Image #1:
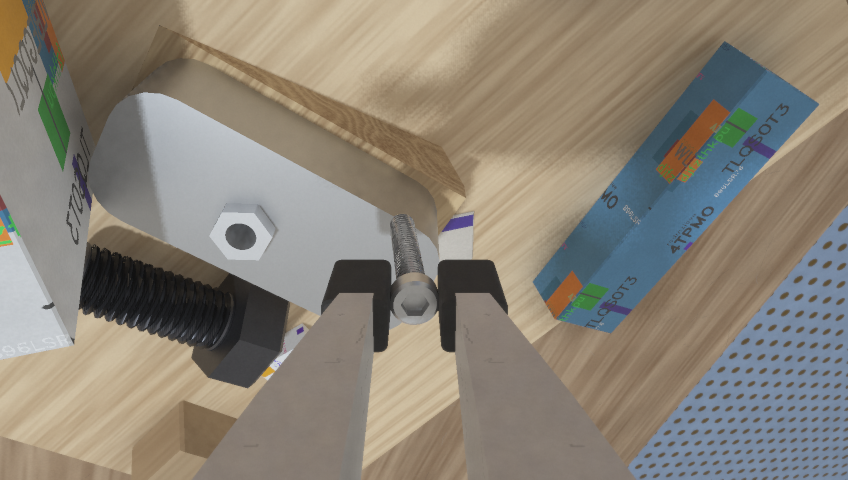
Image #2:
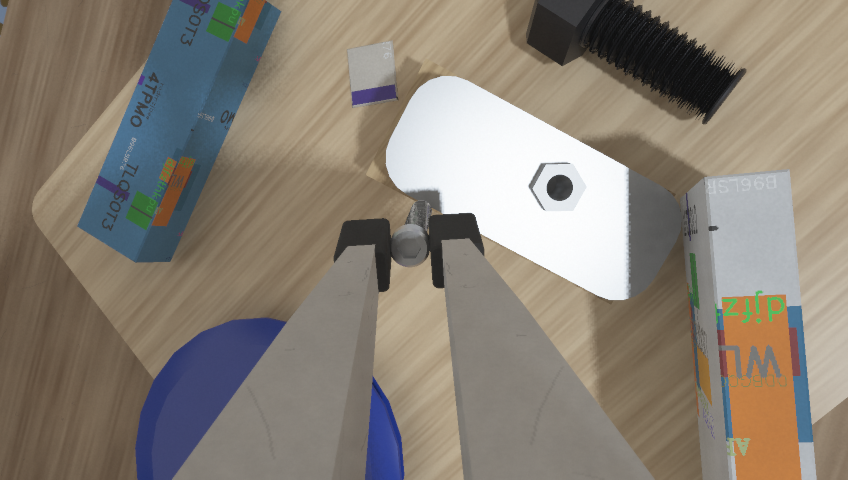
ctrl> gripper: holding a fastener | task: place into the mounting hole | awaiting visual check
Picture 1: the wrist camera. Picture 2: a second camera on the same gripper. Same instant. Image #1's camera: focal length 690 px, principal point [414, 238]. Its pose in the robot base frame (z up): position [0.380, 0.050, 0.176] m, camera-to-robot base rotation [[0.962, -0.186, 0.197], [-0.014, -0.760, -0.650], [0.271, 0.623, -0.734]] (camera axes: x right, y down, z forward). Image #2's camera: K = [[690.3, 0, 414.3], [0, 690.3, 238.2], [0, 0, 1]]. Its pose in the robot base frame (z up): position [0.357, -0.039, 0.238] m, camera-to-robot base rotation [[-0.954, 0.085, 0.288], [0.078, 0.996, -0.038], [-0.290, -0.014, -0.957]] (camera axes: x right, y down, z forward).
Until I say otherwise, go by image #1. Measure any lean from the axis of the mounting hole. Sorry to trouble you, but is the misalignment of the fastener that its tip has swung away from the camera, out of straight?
Yes
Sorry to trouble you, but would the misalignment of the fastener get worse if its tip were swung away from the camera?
Yes
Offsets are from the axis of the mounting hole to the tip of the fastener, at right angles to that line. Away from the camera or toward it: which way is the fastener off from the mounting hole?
toward
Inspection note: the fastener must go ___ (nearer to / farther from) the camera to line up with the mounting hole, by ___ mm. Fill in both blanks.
Farther from, 13.8 mm
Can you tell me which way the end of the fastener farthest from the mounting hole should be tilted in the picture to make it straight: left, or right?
Left
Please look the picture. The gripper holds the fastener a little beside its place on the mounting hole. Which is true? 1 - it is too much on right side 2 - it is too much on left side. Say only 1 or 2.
1
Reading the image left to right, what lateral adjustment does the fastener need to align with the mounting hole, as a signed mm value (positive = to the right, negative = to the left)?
-36.4 mm
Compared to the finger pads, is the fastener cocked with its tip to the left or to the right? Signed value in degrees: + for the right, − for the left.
-5
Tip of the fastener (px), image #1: [402, 224]
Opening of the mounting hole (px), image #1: [240, 236]
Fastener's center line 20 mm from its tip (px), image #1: [407, 260]
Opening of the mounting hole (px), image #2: [559, 187]
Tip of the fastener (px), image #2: [421, 210]
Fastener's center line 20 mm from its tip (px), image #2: [415, 227]
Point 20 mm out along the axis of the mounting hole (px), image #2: [575, 193]
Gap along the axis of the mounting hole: 0.5 mm
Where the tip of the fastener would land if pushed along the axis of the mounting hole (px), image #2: [421, 209]
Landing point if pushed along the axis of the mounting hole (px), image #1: [402, 223]
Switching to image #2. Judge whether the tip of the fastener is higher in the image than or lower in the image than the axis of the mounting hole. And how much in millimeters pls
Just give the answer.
6.2 mm lower
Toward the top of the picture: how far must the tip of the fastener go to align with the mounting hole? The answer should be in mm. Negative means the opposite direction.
6.2
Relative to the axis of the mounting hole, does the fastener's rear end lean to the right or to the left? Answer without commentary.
Left
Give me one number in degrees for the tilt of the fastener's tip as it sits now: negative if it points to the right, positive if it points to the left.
-4°
